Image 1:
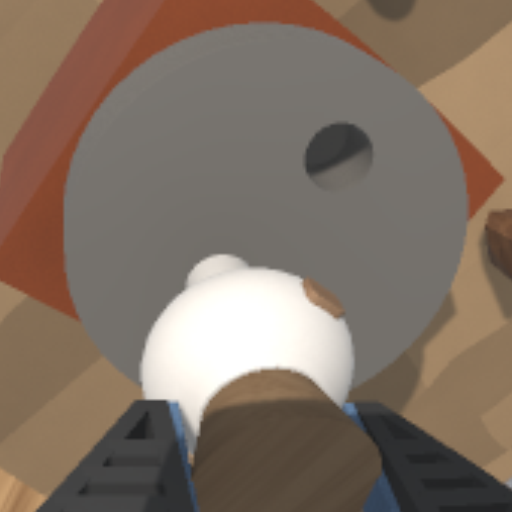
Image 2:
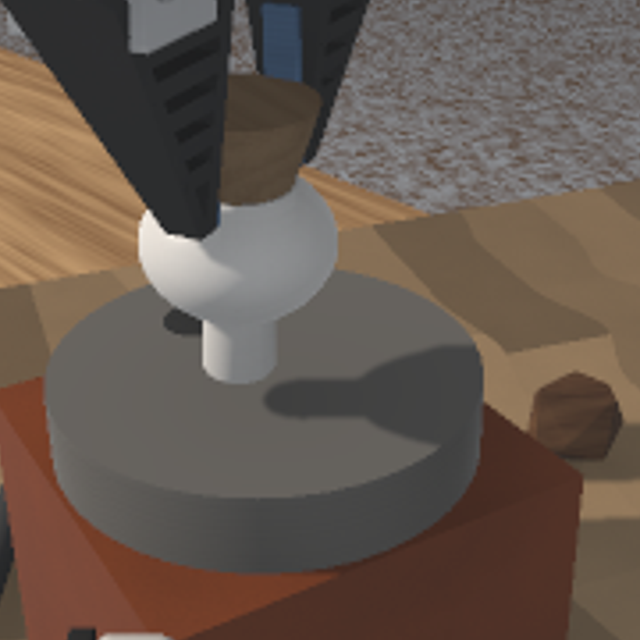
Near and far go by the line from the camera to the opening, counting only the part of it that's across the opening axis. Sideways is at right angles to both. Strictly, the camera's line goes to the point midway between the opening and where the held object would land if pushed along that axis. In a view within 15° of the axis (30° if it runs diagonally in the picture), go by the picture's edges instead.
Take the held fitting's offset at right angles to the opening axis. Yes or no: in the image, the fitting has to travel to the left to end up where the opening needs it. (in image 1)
No
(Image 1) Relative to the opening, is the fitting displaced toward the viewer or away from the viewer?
Away from the viewer
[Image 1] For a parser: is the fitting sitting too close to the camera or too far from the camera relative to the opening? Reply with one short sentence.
It is too far from the camera.
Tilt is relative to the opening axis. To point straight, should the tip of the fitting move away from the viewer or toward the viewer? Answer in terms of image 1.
away
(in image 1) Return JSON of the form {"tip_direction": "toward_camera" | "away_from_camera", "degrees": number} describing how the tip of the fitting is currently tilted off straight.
{"tip_direction": "toward_camera", "degrees": 2}
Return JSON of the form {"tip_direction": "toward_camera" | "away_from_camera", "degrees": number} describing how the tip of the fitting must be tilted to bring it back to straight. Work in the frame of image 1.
{"tip_direction": "away_from_camera", "degrees": 2}
